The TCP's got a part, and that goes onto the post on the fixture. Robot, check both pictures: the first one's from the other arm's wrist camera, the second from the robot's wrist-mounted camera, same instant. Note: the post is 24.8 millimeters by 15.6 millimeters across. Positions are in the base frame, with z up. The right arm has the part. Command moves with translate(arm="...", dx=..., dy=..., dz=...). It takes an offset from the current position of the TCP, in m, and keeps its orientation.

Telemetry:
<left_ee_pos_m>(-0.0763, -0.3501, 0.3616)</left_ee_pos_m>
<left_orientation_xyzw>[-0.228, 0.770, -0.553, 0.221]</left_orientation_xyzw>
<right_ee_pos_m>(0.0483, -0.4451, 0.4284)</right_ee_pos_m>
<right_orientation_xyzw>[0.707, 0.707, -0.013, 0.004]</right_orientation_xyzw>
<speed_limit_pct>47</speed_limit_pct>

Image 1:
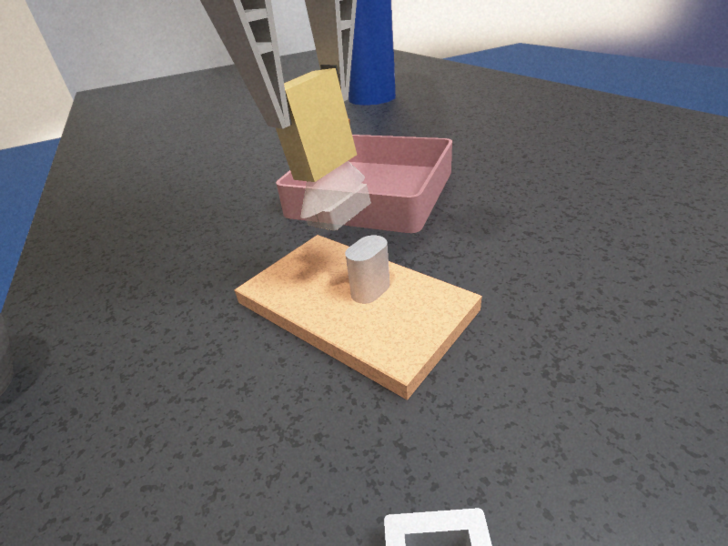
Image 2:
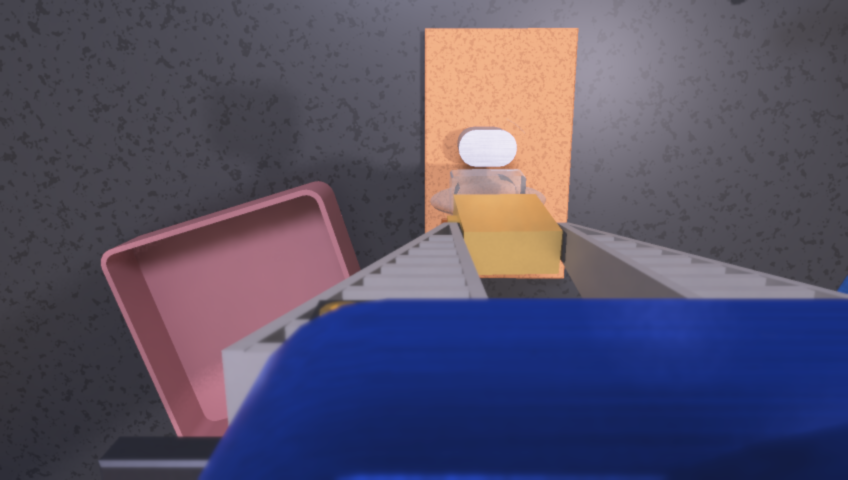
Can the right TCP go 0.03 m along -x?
translate(arm="right", dx=-0.0300, dy=0.0000, dz=0.0000)
